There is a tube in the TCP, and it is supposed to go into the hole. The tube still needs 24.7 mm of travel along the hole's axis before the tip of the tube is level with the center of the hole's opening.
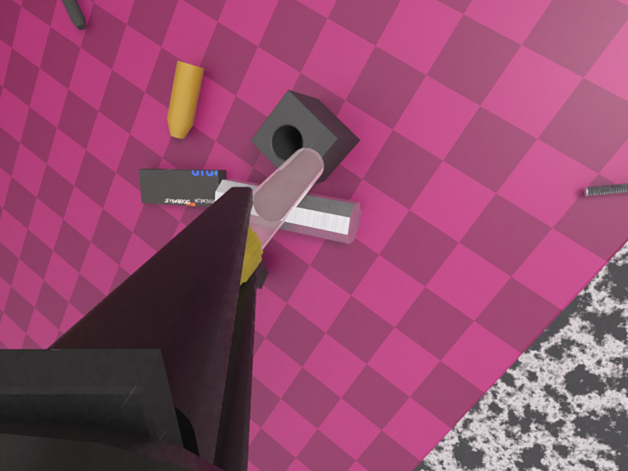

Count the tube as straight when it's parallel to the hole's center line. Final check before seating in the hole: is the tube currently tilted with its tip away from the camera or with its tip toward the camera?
It is tilted with its tip 4° away from the camera.

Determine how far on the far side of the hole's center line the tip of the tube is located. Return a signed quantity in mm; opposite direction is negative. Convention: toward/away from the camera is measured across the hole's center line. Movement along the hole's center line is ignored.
-24

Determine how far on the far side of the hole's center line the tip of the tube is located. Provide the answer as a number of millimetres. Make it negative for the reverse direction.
-24

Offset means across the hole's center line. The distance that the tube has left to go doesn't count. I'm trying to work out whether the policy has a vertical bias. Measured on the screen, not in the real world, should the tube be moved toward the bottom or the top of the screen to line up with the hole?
Top

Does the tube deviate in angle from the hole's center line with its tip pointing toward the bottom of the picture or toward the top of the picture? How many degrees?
16° up

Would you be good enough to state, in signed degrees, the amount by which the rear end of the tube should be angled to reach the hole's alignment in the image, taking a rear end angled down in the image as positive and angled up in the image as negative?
-16°

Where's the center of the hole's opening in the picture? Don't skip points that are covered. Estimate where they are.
(286,142)

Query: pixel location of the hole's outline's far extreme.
(271,143)

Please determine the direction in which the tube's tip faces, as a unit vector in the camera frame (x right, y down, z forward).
[0.28, -0.46, 0.84]

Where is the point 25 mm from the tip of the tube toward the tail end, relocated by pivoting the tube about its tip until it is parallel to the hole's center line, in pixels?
(289,165)

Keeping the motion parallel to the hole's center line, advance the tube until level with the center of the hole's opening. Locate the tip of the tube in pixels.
(322,162)
